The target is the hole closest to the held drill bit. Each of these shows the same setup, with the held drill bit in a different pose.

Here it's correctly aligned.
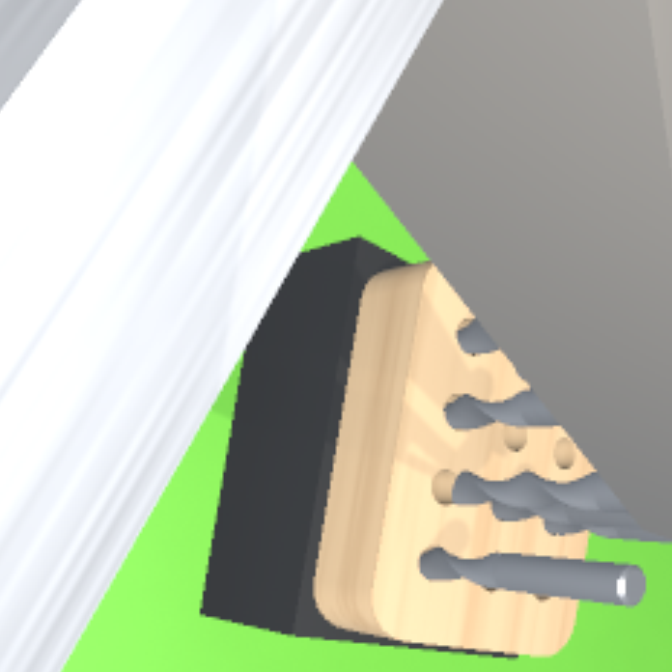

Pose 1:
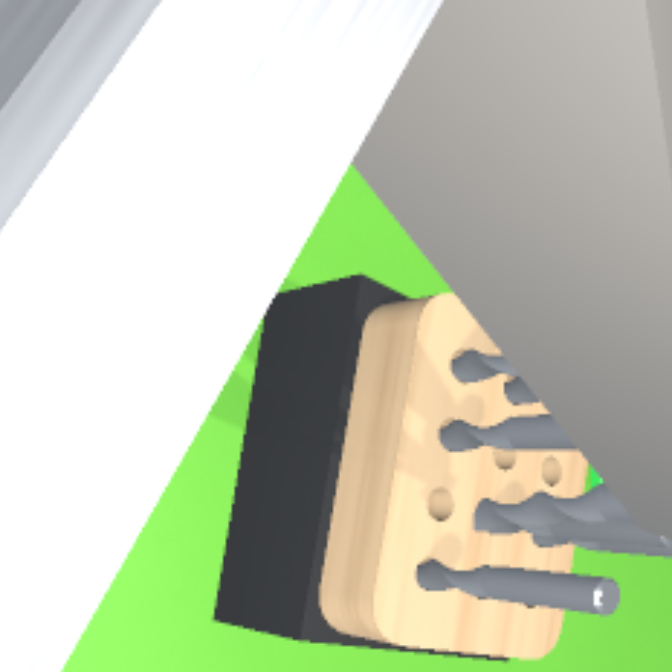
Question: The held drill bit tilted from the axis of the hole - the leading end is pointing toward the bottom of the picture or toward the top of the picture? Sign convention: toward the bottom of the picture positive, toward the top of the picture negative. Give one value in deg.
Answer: 5
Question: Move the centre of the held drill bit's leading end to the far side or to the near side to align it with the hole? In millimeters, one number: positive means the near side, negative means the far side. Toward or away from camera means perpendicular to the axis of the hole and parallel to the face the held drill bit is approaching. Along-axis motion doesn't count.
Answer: -3
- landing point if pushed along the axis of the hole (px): [427, 512]

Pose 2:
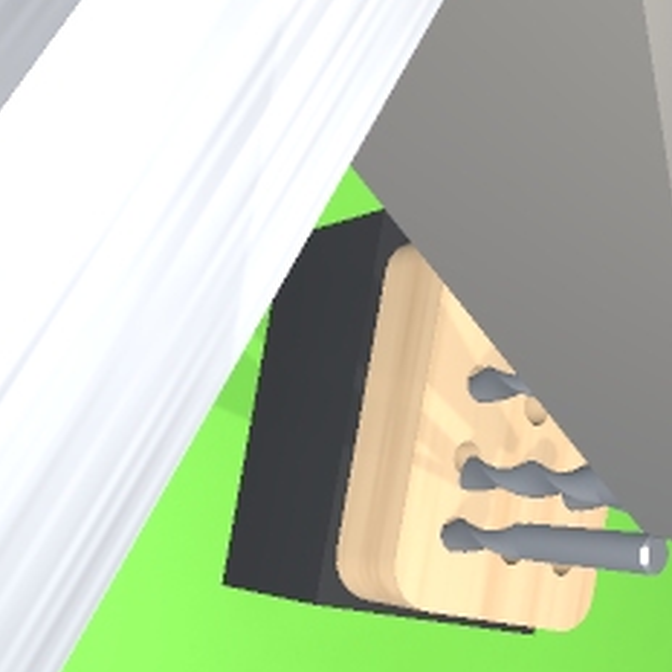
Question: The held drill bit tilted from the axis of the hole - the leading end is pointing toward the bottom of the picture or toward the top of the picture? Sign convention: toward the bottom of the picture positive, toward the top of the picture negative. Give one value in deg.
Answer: -2
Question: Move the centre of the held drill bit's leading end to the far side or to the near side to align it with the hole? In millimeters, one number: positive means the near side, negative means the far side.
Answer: -2
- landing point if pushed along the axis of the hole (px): [459, 472]
